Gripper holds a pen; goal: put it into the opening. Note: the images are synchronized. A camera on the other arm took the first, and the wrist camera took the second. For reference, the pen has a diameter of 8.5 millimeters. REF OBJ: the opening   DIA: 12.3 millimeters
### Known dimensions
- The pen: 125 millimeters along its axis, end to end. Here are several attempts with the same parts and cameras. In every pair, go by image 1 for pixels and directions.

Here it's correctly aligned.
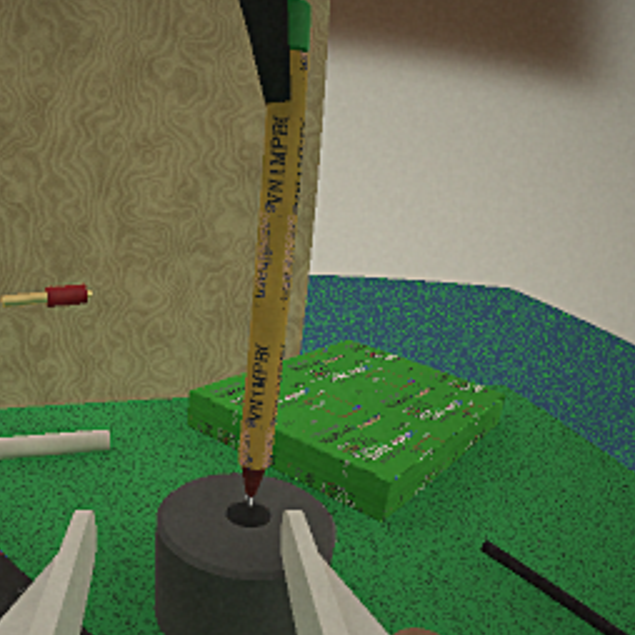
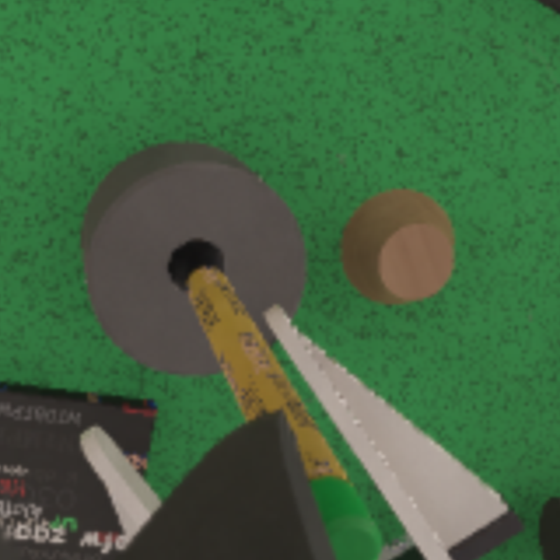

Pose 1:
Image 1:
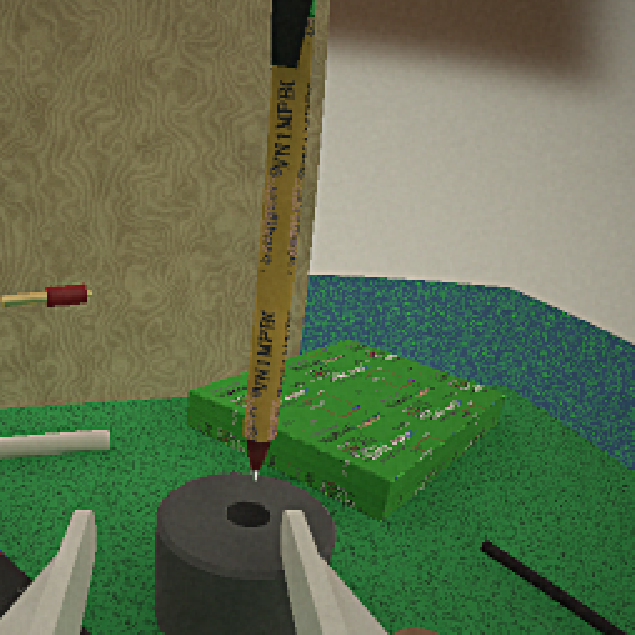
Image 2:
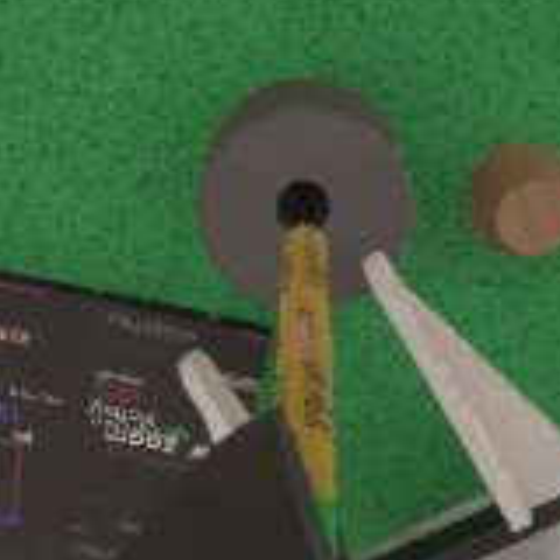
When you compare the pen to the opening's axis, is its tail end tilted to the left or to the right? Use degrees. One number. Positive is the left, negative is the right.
0

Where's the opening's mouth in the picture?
(248, 513)

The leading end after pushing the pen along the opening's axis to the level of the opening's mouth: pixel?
(250, 514)

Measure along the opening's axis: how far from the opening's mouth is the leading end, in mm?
10.8 mm

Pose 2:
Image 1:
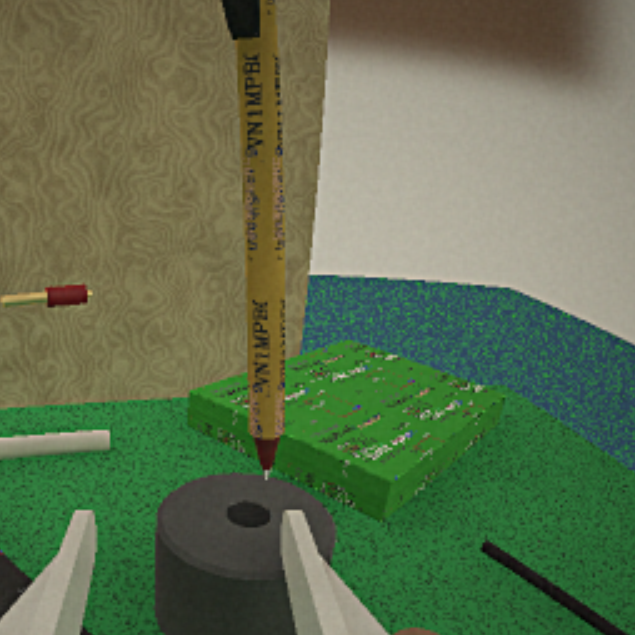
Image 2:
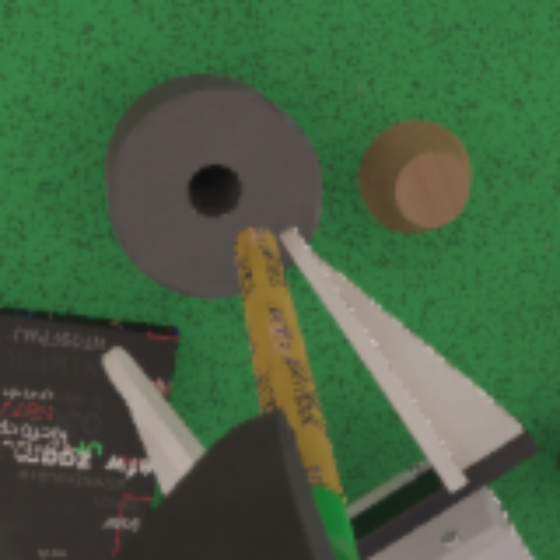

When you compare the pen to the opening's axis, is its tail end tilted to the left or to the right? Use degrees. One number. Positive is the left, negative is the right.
6

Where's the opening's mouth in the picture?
(248, 513)

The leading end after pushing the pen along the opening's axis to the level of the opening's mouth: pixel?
(259, 529)

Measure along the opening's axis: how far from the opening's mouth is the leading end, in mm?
15.2 mm
